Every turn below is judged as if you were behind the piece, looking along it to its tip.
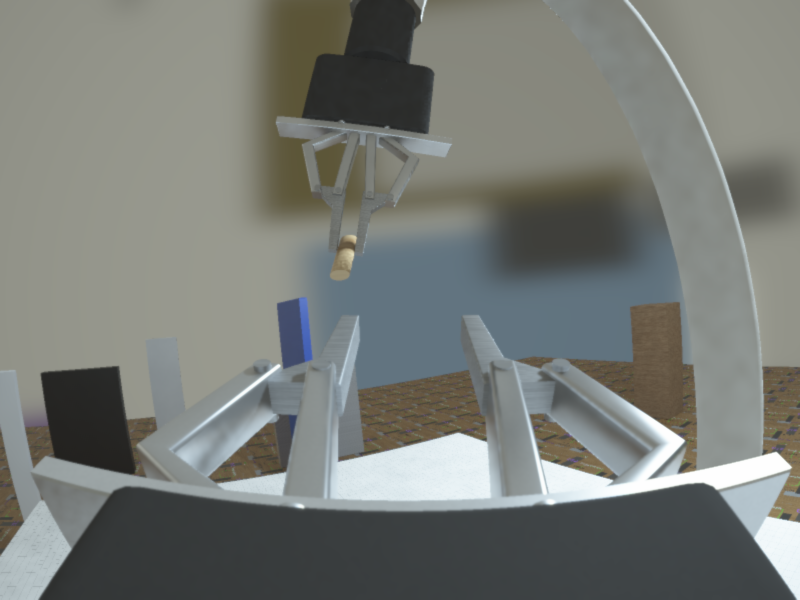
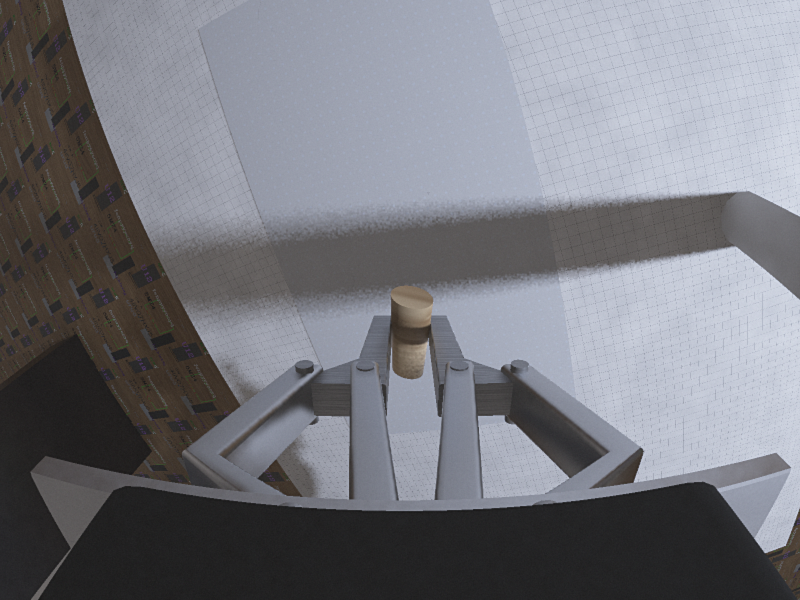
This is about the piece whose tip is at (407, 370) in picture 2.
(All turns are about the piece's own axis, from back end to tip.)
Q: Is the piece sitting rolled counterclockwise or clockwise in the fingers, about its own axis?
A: Clockwise
